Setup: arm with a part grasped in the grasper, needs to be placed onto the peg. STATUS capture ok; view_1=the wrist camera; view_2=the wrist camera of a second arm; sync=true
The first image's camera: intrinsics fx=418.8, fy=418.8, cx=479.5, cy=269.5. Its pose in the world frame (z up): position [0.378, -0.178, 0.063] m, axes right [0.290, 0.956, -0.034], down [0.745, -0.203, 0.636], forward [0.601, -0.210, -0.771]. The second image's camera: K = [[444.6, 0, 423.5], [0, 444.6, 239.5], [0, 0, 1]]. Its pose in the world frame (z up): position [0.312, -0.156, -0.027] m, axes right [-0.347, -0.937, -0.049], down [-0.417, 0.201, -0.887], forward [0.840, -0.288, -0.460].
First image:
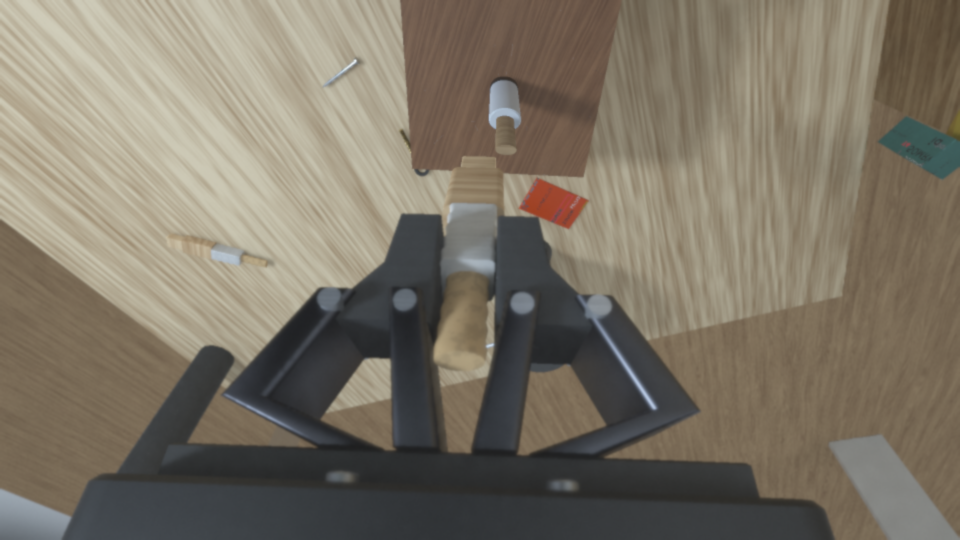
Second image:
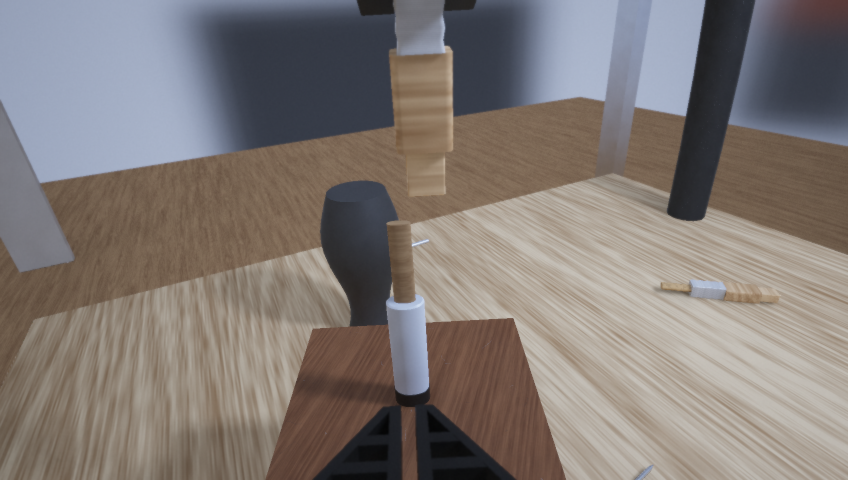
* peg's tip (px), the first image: [506, 149]
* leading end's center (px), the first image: [479, 167]
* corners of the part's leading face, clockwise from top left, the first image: [462, 155], [495, 156], [495, 178], [462, 177]
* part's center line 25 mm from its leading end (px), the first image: [476, 196]
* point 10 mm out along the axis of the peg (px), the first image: [506, 161]
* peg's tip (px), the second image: [398, 222]
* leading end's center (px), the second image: [426, 190]
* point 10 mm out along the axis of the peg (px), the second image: [396, 195]
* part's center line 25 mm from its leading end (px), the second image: [422, 116]
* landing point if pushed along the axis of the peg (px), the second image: [427, 217]
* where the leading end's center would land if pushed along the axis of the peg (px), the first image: [480, 155]

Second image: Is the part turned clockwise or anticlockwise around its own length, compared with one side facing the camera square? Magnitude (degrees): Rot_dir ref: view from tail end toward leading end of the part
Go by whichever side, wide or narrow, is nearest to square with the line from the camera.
anticlockwise, 2 degrees

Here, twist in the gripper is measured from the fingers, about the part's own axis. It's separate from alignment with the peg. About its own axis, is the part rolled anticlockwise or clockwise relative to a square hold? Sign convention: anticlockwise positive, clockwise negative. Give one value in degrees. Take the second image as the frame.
0

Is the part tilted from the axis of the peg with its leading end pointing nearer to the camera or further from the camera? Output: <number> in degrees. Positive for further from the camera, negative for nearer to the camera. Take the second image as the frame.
4

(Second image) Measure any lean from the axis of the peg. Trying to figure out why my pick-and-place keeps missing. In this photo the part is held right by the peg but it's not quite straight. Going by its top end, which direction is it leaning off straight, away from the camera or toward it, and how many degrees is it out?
Toward the camera, 4°

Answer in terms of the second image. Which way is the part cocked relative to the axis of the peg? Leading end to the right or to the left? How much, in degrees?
0 degrees

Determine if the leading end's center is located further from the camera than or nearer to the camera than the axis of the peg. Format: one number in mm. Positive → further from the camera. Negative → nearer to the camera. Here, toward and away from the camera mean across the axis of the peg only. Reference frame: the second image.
2.6

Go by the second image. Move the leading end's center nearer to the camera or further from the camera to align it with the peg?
nearer

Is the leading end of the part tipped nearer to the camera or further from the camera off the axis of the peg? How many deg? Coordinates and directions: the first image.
further, 4 degrees

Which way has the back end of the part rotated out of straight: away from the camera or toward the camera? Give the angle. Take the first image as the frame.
Toward the camera, 4°

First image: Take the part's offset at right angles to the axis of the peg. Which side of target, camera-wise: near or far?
Far.
